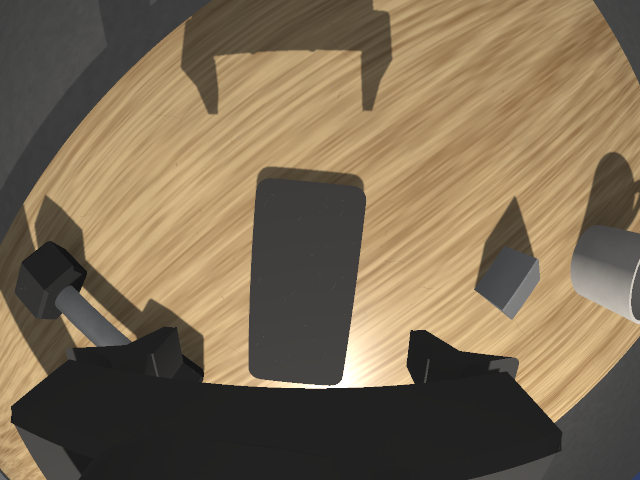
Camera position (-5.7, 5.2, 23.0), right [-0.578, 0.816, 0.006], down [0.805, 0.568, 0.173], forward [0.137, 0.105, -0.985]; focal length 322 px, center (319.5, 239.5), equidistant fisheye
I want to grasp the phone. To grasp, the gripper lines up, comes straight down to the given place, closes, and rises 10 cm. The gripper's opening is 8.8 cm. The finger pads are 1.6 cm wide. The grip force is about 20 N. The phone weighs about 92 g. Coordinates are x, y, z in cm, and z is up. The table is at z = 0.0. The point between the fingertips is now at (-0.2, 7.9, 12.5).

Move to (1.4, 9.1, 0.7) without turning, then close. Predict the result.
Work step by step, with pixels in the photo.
Open fingertips: (246, 295) and (364, 295)
Their height above the table: 0.7 cm
Way in: clear.
The fingers overlap it by 0.3 cm from their tips.
Width at the pads: 7.7 cm
Once gripped, the pads press on it about 5° from head-on.
Weight: about 92 g
Center of mass: (302, 290), 0.3 cm horizontally from the middle of where it's gripped
The pads can hold that.
Answer: It's held firmly, and lifts cleanly.

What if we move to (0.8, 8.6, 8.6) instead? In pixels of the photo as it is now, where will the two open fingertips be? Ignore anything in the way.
(211, 331) and (385, 333)

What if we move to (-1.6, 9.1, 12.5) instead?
(220, 339) and (451, 336)

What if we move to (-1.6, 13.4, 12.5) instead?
(314, 394) and (511, 375)

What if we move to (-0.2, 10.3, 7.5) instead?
(253, 326) and (416, 324)
